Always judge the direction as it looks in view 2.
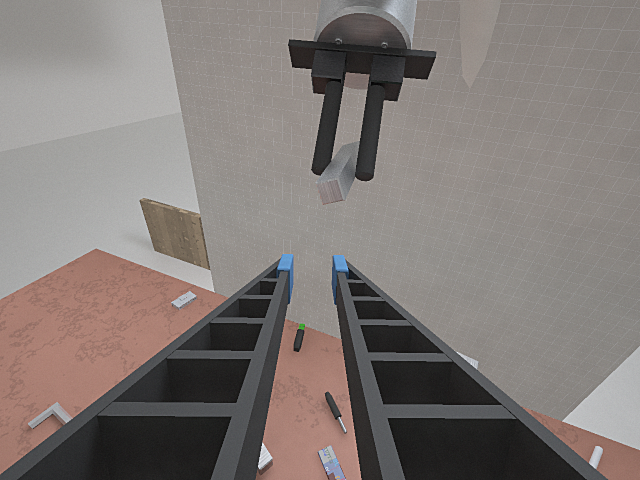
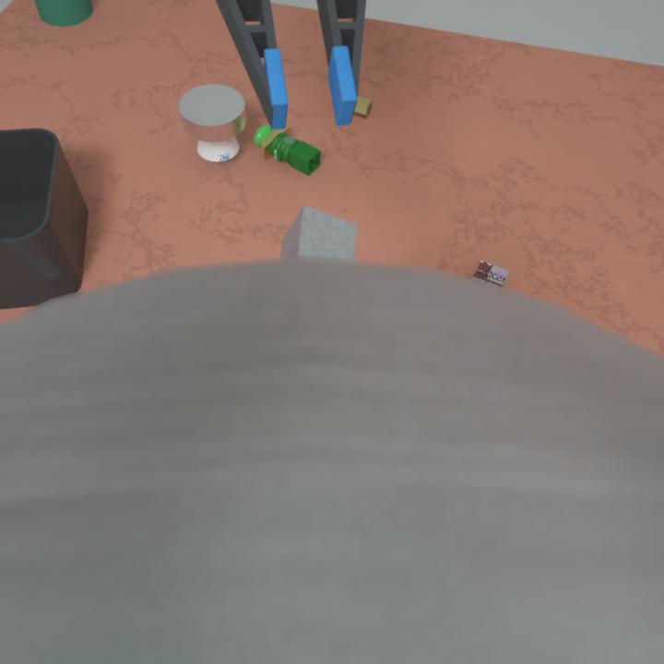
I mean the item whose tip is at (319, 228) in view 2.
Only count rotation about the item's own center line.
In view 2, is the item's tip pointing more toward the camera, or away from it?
Away
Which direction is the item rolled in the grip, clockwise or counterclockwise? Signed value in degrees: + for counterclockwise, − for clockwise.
-23
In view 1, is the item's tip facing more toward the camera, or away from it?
Toward
